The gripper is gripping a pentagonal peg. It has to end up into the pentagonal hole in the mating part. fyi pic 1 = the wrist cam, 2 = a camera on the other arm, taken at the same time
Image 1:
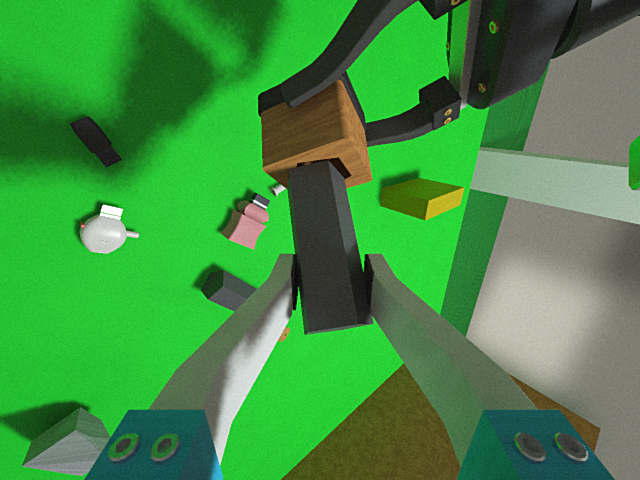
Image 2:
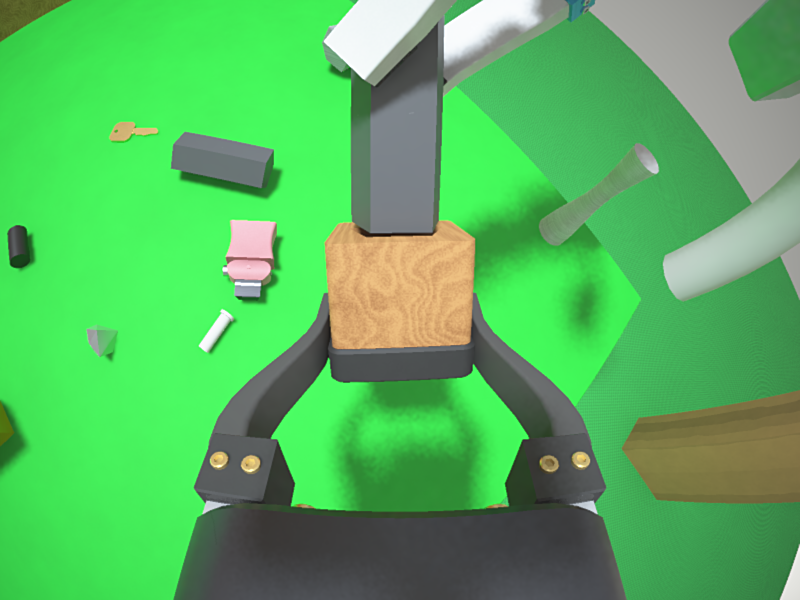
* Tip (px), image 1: [313, 179]
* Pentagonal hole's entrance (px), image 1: [320, 174]
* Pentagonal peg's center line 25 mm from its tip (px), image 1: [320, 221]
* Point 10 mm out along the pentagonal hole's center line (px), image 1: [322, 191]
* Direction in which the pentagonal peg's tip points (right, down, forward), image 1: [-0.14, -0.93, 0.35]
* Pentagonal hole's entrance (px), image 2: [397, 229]
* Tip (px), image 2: [397, 223]
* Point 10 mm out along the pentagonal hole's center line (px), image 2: [396, 200]
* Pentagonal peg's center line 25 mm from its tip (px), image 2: [398, 153]
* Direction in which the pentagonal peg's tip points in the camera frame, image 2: [-0.02, 0.92, 0.40]
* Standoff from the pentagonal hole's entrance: 1.5 mm
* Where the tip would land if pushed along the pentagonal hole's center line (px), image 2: [397, 227]
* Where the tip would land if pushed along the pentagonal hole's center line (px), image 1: [313, 177]
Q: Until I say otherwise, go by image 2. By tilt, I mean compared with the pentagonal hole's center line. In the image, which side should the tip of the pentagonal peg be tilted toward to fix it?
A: Right
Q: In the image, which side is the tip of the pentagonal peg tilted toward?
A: Left
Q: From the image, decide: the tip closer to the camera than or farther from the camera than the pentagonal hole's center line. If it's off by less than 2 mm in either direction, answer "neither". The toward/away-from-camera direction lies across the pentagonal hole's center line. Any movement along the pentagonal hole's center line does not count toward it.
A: Farther
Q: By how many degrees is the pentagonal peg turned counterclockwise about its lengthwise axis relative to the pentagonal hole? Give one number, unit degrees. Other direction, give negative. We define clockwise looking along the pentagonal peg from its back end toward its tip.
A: +3
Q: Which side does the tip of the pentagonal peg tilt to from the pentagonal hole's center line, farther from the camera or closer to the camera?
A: Farther
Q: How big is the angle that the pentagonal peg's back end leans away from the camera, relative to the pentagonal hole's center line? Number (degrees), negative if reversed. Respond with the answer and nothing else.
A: -4
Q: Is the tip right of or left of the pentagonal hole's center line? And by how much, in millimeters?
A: 0.0 mm
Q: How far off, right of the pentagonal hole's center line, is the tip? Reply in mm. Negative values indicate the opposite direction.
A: 0.0
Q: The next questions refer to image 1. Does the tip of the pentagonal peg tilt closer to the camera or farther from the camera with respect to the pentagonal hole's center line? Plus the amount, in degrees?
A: 3° farther
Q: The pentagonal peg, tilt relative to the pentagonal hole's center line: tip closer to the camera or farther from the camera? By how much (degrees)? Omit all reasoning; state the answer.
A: 3° farther
